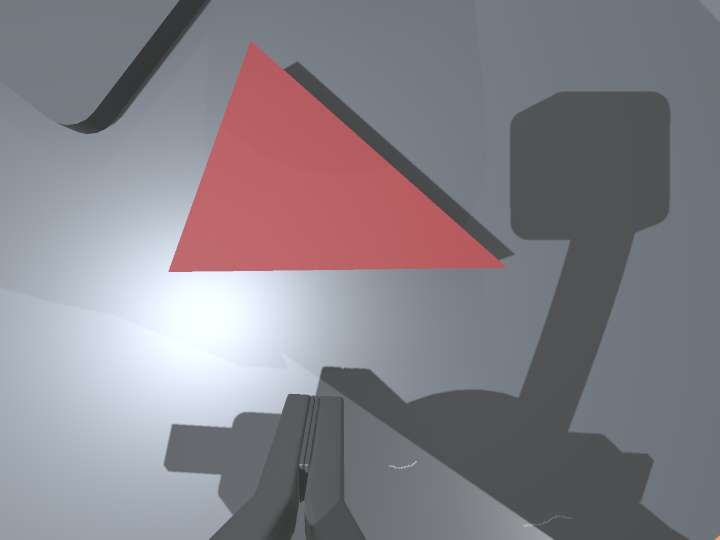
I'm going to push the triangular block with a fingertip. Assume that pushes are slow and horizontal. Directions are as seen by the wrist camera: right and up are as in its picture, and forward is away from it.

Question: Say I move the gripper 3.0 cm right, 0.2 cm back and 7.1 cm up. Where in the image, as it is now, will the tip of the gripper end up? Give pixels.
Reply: (428, 144)

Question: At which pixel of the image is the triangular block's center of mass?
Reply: (313, 199)

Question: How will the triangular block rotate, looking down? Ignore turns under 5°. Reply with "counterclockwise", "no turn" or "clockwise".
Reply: counterclockwise
